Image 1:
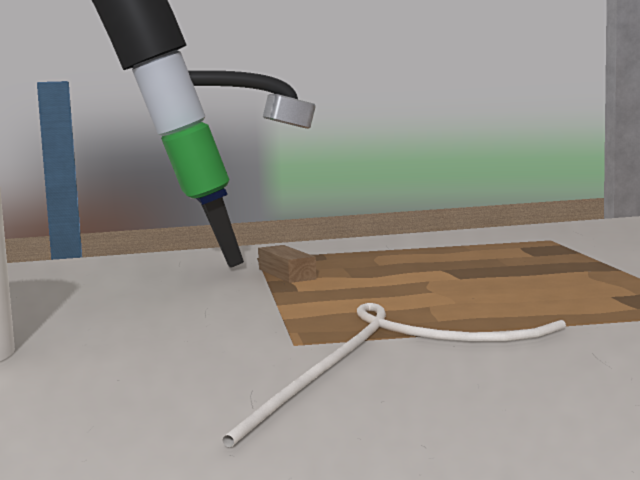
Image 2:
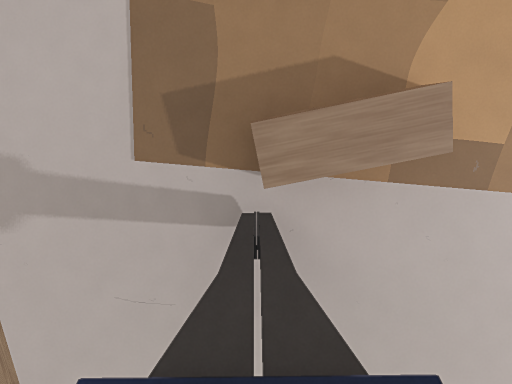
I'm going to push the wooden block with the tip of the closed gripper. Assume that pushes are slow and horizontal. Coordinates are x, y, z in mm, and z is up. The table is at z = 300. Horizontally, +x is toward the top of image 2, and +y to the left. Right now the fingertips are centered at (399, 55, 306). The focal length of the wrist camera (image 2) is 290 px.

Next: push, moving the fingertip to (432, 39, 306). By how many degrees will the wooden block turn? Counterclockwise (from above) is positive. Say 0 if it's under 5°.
-22

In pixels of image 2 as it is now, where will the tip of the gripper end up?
(294, 150)

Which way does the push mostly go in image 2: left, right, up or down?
up
